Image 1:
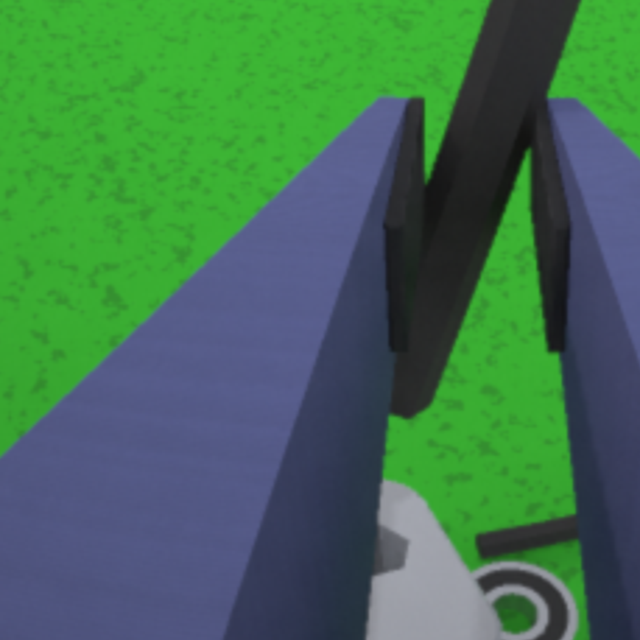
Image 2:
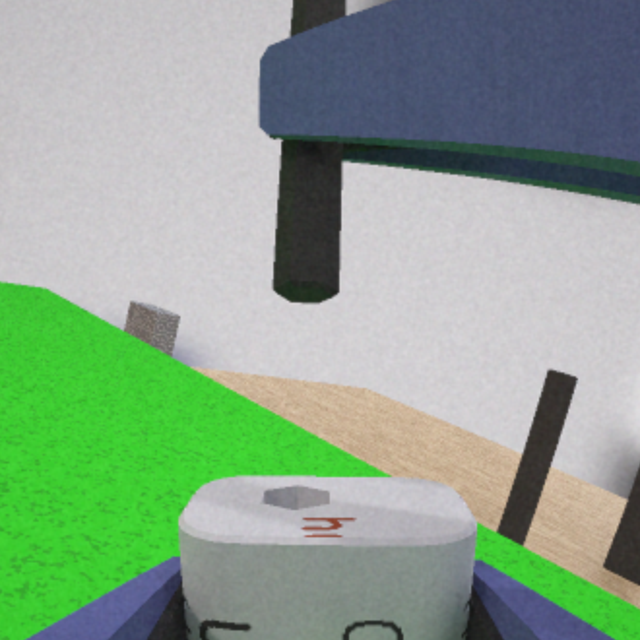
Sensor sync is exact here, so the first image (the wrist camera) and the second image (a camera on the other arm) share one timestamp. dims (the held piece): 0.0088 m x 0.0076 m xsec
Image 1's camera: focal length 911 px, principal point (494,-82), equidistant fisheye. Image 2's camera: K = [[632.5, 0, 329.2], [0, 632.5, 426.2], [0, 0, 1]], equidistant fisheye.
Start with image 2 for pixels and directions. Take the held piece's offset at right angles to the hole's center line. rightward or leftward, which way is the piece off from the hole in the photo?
rightward
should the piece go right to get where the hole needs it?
no
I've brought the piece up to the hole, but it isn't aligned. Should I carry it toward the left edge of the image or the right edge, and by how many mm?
The left edge, 1.2 mm
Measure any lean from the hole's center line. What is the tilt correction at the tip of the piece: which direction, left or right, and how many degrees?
Right, 2°
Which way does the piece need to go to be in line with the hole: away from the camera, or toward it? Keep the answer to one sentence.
It needs to go toward the camera.
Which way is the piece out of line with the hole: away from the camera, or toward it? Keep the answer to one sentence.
It is out of line away from the camera.
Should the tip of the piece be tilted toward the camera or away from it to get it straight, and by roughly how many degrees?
Away from the camera, 20°
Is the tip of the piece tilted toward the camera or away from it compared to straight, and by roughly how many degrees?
Toward the camera, 20°
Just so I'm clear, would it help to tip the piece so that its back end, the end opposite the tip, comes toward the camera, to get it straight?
Yes
